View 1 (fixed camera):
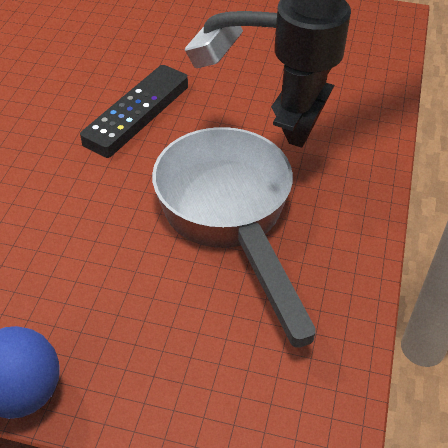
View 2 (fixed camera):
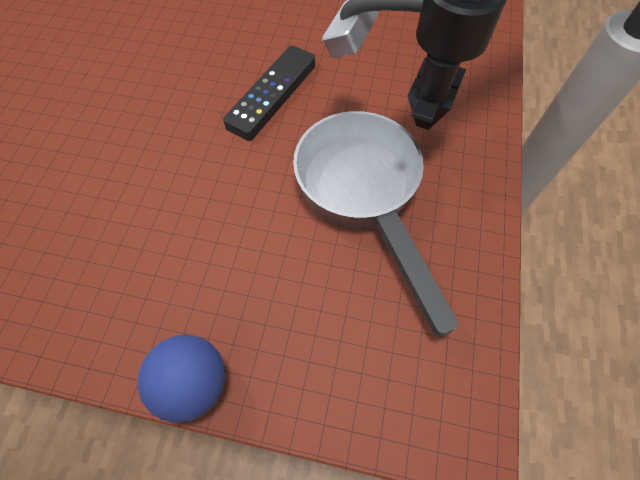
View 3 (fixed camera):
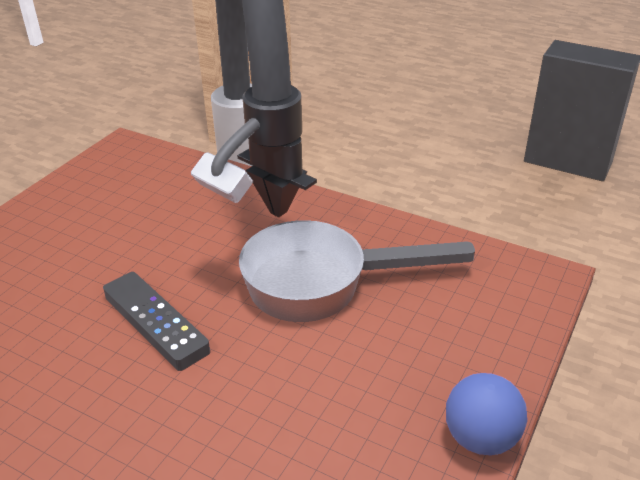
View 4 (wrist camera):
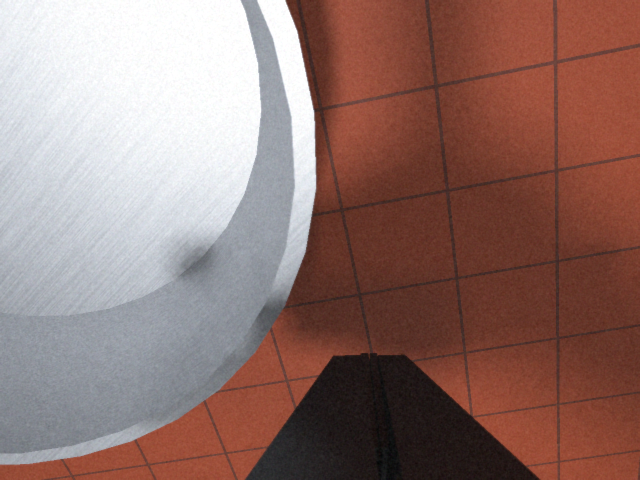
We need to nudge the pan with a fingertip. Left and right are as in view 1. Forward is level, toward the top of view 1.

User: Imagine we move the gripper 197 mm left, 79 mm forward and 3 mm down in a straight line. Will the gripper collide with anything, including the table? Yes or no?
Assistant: Yes
